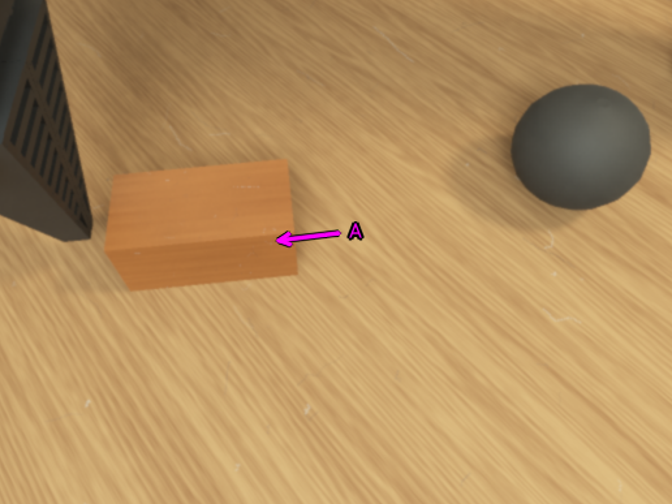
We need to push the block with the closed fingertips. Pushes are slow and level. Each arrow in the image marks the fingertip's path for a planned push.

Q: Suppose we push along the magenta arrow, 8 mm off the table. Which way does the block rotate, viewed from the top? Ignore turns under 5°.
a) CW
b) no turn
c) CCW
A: b
